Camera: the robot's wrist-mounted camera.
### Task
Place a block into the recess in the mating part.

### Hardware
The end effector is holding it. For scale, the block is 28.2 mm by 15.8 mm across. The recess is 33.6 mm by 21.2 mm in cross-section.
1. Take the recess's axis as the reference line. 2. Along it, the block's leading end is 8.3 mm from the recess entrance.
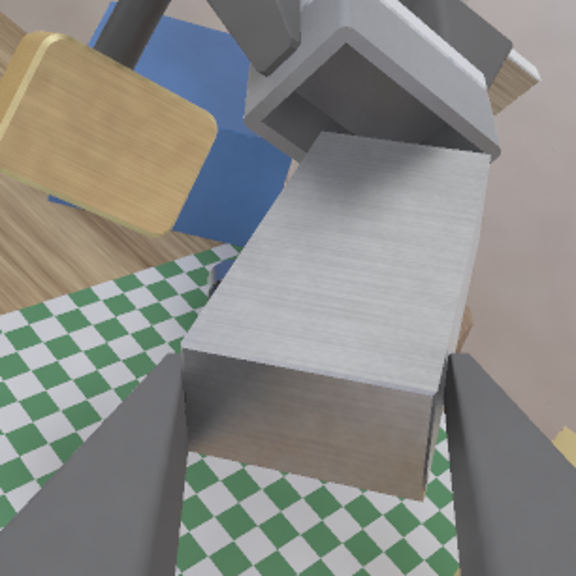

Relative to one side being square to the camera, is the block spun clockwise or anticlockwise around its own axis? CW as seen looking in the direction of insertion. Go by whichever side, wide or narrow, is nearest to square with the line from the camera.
Anticlockwise
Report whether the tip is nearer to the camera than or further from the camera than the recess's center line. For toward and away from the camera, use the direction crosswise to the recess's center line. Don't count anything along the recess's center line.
Further
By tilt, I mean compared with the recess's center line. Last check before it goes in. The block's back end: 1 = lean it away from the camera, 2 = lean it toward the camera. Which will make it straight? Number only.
1
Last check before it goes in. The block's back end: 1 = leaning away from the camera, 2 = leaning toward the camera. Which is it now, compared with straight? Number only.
2
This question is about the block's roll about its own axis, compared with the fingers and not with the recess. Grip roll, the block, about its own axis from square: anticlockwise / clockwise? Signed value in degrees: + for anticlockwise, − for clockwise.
-2
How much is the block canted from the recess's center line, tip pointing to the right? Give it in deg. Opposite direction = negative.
13
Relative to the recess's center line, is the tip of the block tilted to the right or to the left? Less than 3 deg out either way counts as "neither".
Right
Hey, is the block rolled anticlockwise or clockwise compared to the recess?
Anticlockwise
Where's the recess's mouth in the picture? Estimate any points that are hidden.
[374, 137]
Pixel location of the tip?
[401, 184]
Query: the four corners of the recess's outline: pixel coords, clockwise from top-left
[260, 121], [346, 42], [484, 152], [398, 217]
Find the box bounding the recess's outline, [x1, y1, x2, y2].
[260, 42, 484, 217]
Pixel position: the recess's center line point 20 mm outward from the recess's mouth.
[380, 217]
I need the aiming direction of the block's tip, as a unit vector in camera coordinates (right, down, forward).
[0.24, -0.45, 0.86]
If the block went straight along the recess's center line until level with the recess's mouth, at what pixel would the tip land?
[398, 152]
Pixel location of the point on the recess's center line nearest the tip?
[376, 168]
